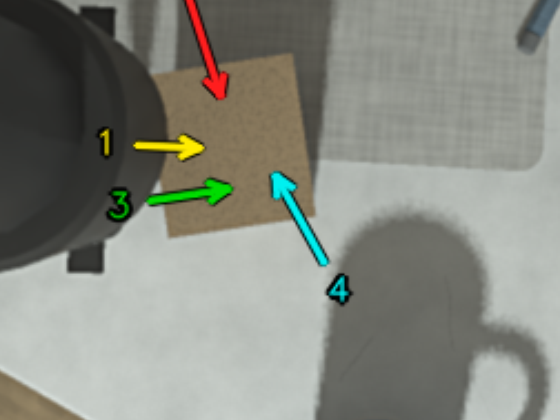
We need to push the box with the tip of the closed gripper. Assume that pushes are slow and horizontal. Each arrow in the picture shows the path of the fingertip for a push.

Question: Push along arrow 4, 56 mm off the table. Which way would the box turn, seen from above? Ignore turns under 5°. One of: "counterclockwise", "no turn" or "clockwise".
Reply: counterclockwise
